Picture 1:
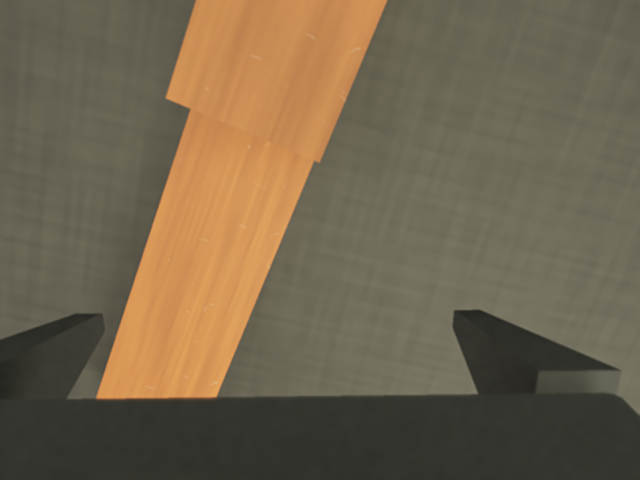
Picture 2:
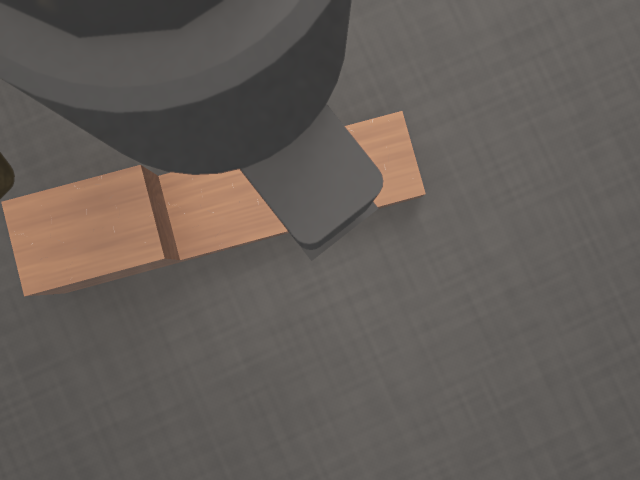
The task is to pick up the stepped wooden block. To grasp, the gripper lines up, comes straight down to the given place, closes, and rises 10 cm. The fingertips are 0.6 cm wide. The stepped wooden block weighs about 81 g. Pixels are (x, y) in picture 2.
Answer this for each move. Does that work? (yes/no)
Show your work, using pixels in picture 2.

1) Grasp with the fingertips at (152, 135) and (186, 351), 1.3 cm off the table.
Way in: clear.
The fingers overlap it by 2.5 cm from their tips.
Width at the pads: 3.9 cm
Once gripped, the pads press on it head-on.
Weight: about 81 g
Center of mass: (173, 215), 0.4 cm horizontally from the middle of where it's gripped
The pads can hold that.
Answer: yes
